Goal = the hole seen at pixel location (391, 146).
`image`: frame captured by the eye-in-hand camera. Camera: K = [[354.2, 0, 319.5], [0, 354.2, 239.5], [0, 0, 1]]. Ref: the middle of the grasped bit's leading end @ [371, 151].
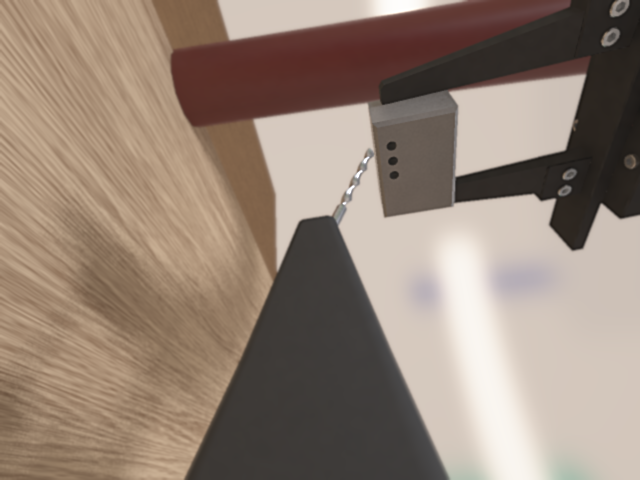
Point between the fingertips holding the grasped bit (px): [323, 244]
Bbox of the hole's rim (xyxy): [386, 141, 396, 150]
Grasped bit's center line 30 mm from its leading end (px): [340, 211]
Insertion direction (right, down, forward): [0.01, -0.68, 0.74]
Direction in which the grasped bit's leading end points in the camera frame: [0.36, -0.69, 0.63]
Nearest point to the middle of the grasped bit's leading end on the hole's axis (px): [393, 151]
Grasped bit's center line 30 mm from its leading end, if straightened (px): [382, 209]
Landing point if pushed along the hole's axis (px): [370, 146]
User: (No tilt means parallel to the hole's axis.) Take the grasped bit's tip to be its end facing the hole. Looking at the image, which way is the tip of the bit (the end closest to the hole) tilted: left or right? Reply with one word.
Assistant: right
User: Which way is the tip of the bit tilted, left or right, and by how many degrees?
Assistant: Right, 21 degrees
